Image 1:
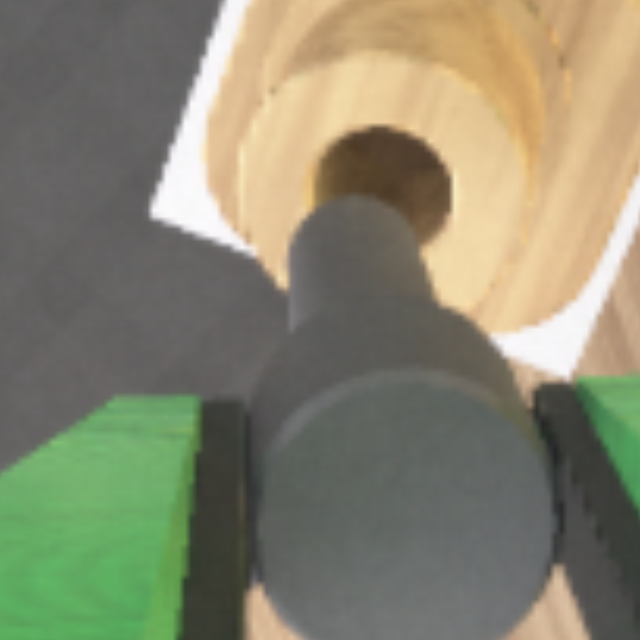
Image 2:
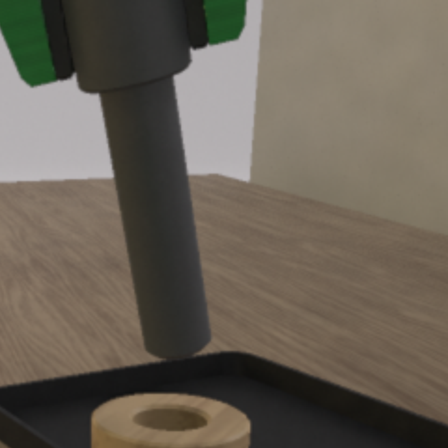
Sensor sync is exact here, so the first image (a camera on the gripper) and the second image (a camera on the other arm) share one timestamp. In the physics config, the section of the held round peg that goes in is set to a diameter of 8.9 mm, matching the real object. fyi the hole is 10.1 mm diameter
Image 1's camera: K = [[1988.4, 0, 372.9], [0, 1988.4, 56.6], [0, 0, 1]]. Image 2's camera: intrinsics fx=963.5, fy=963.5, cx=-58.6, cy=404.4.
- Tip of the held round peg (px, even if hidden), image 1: [353, 258]
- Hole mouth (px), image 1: [381, 195]
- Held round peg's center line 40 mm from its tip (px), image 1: [392, 453]
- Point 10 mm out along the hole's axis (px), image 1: [362, 248]
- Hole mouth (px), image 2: [169, 416]
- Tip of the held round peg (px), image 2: [178, 347]
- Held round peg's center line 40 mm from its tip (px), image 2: [128, 41]
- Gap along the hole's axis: 10 mm
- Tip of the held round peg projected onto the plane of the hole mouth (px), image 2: [175, 415]
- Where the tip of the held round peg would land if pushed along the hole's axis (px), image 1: [372, 206]
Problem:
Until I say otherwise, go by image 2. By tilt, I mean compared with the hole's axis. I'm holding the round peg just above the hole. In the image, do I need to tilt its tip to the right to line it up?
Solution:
No
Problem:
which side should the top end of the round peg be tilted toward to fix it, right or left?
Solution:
right
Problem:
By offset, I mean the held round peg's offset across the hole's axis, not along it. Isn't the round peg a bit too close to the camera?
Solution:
No
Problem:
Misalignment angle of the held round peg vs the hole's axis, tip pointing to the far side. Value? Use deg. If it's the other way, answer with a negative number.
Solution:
9
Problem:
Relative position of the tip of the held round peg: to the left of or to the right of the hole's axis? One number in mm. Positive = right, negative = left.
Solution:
1
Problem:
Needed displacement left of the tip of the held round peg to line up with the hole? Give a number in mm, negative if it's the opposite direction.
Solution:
1
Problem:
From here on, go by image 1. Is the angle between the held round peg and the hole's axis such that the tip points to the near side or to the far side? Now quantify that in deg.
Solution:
Far side, 13°
